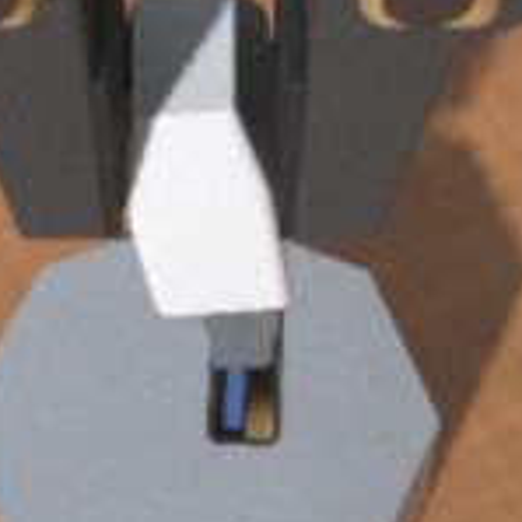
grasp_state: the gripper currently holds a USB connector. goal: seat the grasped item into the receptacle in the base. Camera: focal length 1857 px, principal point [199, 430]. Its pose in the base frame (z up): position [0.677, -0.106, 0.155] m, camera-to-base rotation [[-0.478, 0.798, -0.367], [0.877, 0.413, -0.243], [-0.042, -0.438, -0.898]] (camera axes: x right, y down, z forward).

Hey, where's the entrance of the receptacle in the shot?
[245, 372]
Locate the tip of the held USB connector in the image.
[242, 302]
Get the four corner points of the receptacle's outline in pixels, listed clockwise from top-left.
[218, 308], [276, 309], [273, 439], [213, 438]
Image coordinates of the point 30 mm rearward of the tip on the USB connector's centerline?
[189, 74]
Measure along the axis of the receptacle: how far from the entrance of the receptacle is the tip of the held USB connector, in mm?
11 mm
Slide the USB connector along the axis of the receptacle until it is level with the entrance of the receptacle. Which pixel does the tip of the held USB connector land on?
[245, 364]
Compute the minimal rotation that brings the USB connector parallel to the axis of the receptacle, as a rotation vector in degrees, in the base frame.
[-5, -2, 0]
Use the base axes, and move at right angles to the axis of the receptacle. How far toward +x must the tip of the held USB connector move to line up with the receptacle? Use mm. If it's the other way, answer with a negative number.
1
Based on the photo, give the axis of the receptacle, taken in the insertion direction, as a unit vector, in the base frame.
[0.00, 0.00, -1.00]
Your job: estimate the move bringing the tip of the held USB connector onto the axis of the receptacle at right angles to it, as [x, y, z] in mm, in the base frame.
[0.7, 0.4, 0.0]
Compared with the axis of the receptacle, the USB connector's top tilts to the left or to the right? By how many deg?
left, 6°
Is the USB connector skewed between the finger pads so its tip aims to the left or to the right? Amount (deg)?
right, 8°
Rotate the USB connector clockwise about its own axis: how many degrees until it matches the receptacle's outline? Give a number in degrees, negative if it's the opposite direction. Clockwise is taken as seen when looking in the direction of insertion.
2
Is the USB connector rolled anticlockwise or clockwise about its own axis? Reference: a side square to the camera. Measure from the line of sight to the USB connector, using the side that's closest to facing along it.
clockwise
